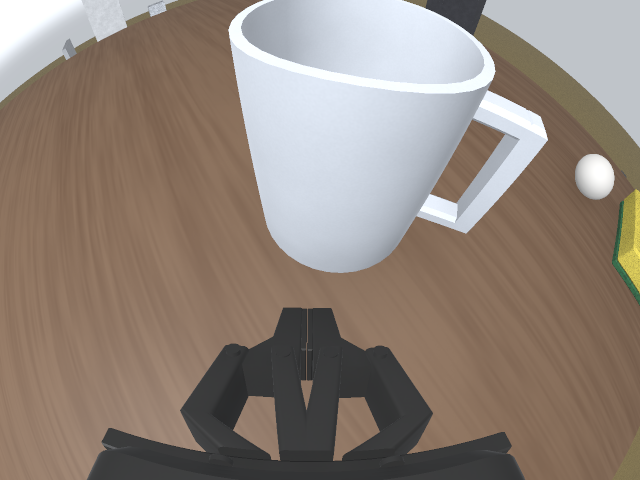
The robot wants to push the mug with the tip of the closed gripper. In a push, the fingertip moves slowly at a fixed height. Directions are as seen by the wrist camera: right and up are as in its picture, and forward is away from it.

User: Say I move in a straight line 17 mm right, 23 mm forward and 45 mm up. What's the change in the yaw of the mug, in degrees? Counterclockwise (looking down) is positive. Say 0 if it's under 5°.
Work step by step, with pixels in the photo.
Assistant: The push goes from (307, 323) to (345, 213).
In the photo, it goes mostly up.
The center of mass is at (360, 152). Projected to the push's height, it's at (352, 187).
The push's line passes through the center of mass.
Pushing up, through the center of mass, slides it with almost no turn.
Answer: 0

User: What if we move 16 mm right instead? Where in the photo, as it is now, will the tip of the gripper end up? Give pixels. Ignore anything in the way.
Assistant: (349, 323)

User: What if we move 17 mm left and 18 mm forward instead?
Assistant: (272, 311)

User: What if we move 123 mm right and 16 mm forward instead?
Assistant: (535, 299)

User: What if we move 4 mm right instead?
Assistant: (318, 323)

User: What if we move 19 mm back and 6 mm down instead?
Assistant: (304, 356)
